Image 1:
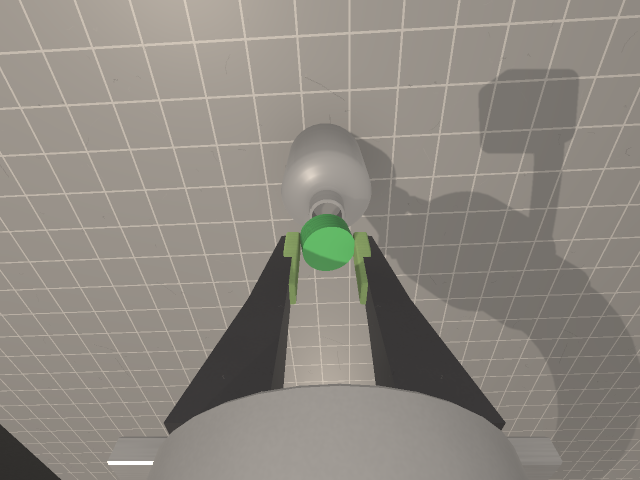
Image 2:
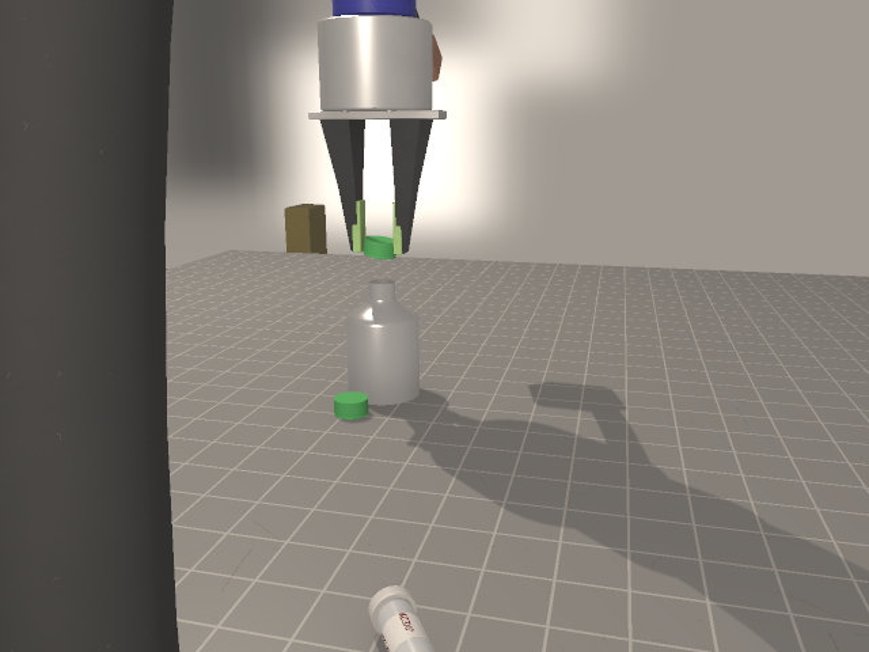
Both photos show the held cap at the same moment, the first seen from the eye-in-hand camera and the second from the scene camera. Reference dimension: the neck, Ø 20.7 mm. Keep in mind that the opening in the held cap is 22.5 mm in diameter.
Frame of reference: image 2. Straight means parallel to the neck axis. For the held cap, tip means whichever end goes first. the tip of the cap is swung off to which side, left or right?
left

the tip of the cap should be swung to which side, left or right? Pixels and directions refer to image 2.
right

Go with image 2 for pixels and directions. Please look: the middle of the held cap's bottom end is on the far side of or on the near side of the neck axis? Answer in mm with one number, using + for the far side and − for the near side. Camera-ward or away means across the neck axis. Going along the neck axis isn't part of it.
1

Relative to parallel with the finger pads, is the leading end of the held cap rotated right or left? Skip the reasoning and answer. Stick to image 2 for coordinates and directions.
Left
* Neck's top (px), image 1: (327, 216)
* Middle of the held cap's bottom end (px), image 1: (324, 235)
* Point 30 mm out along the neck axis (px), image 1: (328, 246)
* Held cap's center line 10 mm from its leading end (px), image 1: (328, 246)
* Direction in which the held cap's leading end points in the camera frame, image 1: [-0.15, -0.54, 0.83]
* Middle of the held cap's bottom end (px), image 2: (379, 255)
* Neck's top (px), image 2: (381, 281)
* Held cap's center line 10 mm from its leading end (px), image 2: (381, 242)
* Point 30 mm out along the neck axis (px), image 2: (381, 243)
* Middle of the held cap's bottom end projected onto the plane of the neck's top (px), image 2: (379, 281)
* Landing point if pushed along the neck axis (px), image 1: (324, 216)
